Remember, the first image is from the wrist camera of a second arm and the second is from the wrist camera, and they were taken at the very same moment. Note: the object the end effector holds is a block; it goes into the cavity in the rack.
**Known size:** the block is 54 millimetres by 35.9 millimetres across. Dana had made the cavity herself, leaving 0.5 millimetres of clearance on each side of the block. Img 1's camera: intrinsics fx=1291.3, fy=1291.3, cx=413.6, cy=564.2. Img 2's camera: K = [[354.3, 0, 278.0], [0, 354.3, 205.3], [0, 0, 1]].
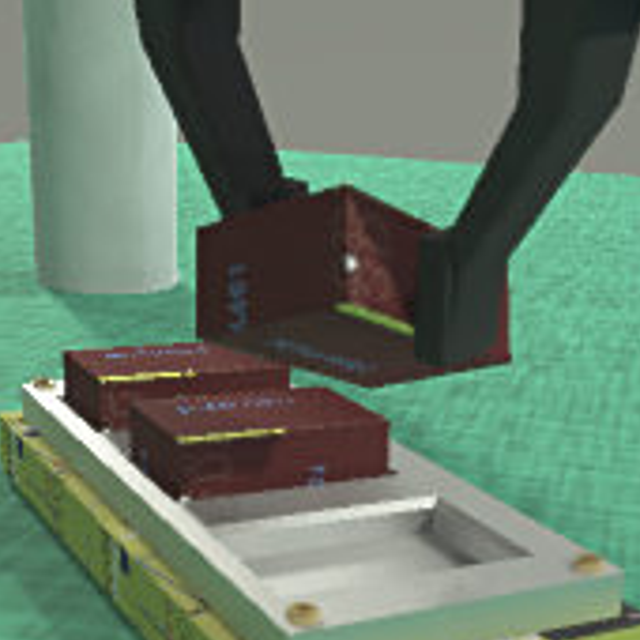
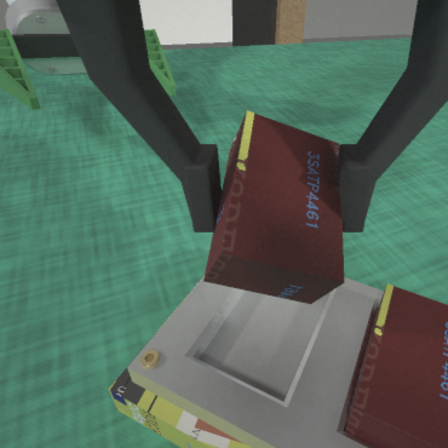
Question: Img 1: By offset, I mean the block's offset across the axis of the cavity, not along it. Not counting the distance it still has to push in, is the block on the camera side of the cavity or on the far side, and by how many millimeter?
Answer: On the camera side, 9.0 mm.

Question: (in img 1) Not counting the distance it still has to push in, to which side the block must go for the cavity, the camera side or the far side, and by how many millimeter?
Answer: To the far side, 9.0 mm.

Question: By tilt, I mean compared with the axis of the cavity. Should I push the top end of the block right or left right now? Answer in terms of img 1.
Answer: Right

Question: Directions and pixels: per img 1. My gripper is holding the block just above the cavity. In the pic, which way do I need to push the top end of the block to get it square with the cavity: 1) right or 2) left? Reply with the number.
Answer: 1

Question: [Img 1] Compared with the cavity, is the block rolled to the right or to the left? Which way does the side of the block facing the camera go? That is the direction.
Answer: Right

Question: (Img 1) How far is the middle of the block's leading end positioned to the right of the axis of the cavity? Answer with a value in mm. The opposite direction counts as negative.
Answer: -3.0

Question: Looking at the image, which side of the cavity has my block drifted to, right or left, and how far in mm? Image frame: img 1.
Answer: Left, 3.0 mm

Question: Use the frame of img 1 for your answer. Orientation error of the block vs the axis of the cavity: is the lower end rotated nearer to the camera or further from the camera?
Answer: Nearer
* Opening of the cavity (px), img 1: [367, 541]
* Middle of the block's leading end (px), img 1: [360, 352]
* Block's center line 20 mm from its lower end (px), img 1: [359, 252]
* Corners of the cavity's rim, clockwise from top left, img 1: [214, 529], [433, 499], [522, 553], [286, 592]
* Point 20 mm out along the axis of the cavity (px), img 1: [371, 451]
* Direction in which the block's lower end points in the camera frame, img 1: [0.02, 1.00, -0.09]
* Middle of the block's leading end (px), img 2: [267, 220]
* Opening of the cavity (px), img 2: [269, 316]
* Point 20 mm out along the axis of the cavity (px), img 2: [272, 283]
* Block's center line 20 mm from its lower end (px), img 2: [289, 190]
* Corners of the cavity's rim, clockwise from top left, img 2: [259, 258], [332, 285], [284, 399], [192, 353]
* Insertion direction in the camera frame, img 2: [-0.06, 0.80, 0.59]
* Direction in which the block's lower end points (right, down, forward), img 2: [-0.38, 0.50, 0.78]
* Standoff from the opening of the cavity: 42.7 mm
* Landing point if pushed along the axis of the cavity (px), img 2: [263, 298]
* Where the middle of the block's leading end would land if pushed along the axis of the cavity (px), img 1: [352, 556]

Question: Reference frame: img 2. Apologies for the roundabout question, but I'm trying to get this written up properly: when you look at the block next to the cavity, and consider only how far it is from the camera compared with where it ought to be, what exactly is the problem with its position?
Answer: It's too far from the camera
